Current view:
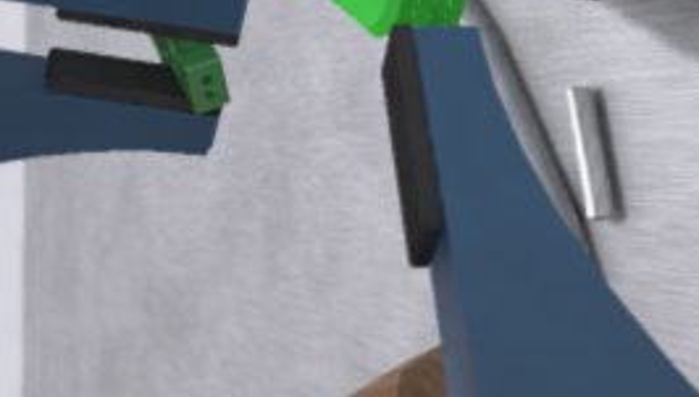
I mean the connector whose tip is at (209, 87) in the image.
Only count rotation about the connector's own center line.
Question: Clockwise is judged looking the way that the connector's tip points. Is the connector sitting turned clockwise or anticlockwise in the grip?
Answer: clockwise

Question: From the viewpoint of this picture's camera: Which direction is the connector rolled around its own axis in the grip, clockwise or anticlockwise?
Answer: anticlockwise
